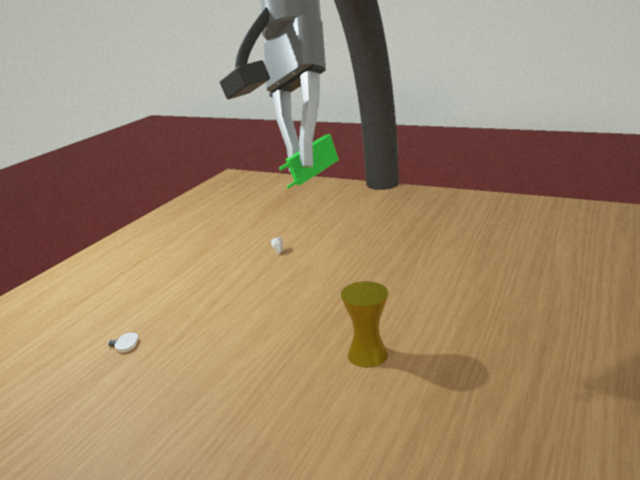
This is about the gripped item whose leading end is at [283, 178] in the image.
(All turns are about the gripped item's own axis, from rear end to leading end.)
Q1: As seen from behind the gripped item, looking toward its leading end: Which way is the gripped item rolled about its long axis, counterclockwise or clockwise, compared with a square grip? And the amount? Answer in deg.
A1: Counterclockwise, 16 degrees
